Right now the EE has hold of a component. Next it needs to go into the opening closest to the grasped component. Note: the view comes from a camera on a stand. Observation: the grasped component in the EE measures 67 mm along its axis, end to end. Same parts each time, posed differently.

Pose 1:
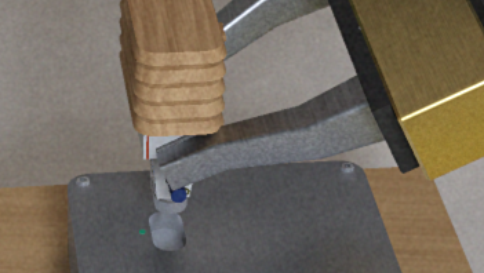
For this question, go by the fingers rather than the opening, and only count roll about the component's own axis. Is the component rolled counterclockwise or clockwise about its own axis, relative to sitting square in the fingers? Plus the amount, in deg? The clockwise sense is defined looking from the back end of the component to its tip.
0°

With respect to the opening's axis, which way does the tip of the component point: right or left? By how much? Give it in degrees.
0°

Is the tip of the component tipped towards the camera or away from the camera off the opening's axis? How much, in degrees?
0°

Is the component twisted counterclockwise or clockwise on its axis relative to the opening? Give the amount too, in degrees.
0°

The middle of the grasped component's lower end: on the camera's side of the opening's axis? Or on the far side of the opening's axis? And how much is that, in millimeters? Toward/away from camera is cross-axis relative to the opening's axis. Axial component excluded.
0 mm

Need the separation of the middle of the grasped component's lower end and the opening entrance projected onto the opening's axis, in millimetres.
14 mm

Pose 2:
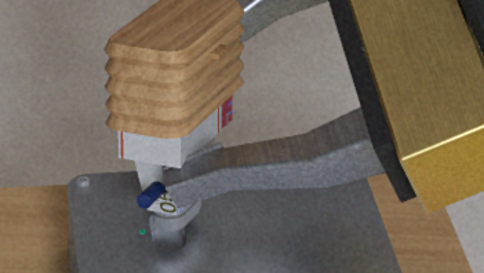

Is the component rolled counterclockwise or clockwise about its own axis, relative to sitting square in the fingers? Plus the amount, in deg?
clockwise, 31°

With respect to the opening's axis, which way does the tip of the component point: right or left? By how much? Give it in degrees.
right, 1°

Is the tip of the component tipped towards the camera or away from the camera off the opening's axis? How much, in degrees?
towards, 9°

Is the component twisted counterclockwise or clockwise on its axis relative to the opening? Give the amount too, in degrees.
clockwise, 31°

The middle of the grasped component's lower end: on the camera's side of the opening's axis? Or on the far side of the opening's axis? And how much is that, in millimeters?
far side, 1 mm

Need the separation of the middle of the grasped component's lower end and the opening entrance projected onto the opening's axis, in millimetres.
5 mm

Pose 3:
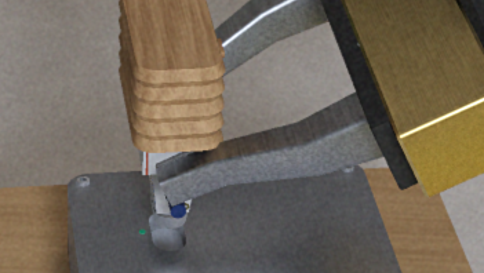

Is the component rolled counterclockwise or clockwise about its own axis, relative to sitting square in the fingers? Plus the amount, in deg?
0°

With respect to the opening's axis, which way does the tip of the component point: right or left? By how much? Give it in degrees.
0°

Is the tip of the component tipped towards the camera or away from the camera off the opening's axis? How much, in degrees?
0°

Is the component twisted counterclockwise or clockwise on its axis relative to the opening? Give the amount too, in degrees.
0°

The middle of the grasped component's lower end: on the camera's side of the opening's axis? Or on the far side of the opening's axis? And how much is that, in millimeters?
0 mm

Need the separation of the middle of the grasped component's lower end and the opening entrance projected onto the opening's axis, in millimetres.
8 mm

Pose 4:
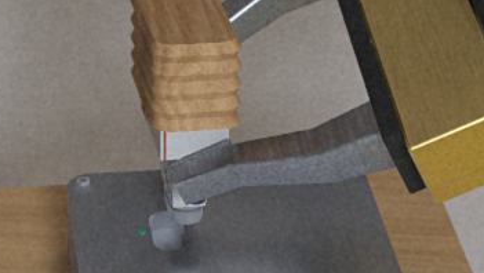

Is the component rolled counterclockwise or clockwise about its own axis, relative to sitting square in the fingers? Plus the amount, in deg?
counterclockwise, 2°

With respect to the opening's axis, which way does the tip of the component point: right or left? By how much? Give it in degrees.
right, 1°

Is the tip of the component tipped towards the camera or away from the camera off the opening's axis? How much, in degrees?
towards, 8°

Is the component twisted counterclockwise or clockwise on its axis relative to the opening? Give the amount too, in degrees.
counterclockwise, 2°

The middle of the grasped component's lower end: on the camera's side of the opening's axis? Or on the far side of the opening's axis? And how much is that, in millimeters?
0 mm

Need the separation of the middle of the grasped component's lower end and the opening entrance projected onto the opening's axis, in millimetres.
8 mm

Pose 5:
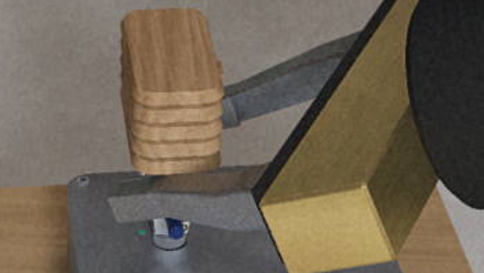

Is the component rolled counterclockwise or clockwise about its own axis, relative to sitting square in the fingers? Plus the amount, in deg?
counterclockwise, 28°

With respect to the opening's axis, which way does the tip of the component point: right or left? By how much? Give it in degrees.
0°

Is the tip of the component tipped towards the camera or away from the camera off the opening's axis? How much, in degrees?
0°

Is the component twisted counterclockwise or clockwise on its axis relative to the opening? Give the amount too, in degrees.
clockwise, 1°

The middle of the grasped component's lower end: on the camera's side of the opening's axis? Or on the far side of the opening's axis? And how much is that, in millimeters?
0 mm

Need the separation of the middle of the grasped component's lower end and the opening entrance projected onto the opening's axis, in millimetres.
0 mm

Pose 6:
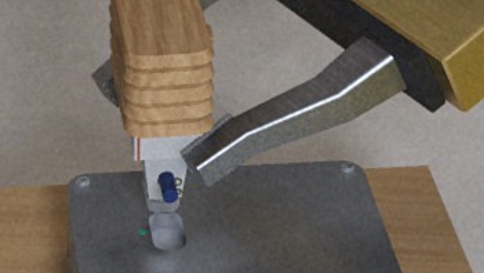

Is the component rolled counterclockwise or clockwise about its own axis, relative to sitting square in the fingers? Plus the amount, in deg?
clockwise, 24°

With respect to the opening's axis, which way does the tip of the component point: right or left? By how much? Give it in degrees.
right, 1°

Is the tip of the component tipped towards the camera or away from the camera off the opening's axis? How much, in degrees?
0°

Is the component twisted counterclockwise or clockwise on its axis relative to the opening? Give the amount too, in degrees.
0°

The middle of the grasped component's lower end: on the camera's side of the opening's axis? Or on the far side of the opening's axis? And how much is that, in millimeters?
far side, 7 mm

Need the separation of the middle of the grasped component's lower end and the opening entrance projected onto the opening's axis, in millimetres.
8 mm

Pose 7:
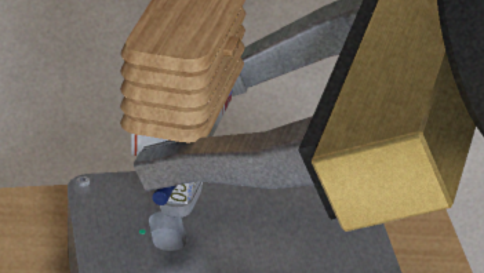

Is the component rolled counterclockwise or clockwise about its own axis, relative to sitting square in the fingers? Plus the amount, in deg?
0°

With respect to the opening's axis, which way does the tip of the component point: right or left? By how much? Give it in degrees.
0°

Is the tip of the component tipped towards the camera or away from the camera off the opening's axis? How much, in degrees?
0°

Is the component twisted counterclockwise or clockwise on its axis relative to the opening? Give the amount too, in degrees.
clockwise, 23°

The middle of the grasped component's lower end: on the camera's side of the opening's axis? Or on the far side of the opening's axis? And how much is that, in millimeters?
far side, 2 mm

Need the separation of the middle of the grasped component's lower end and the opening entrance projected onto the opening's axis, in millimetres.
11 mm

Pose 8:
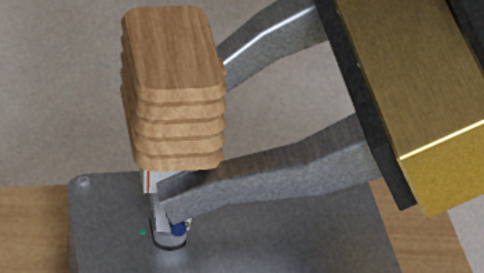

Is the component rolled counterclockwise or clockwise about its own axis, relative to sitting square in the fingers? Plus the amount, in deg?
0°

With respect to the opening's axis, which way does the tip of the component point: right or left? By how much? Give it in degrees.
0°

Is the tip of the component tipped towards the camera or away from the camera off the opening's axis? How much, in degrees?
0°

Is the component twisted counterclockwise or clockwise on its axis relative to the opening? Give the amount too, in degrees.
0°

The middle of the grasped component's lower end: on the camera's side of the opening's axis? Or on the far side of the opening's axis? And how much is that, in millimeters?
0 mm

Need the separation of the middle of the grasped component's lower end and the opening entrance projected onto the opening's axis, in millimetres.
1 mm
